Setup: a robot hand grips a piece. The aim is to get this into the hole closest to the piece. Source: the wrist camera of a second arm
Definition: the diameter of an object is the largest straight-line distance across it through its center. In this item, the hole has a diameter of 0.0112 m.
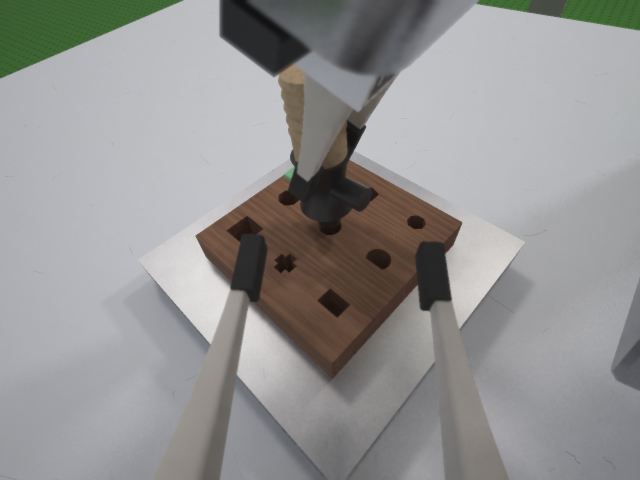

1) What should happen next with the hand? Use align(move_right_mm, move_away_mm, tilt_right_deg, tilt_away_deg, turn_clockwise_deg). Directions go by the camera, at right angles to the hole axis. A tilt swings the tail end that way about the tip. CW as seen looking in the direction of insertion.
align(0.1, 0.0, 4, -2, 0)
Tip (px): (329, 220)
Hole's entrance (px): (330, 226)
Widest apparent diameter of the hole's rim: 23 px
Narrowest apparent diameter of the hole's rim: 18 px
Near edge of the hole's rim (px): (330, 235)
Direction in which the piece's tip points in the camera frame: [0.11, 0.65, 0.75]
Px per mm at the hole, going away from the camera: 1.6
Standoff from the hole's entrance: 3.9 mm
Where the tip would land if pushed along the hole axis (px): (329, 225)
